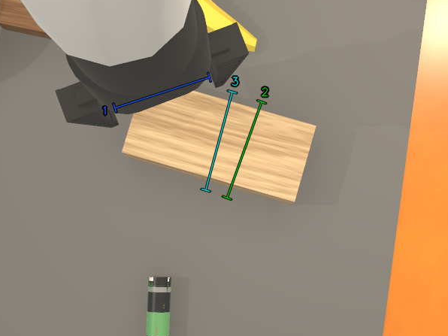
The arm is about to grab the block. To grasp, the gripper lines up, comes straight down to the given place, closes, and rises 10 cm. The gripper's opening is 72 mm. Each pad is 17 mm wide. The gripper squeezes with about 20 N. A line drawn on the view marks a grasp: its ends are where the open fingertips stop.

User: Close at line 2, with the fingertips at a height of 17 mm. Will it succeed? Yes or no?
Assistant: Yes
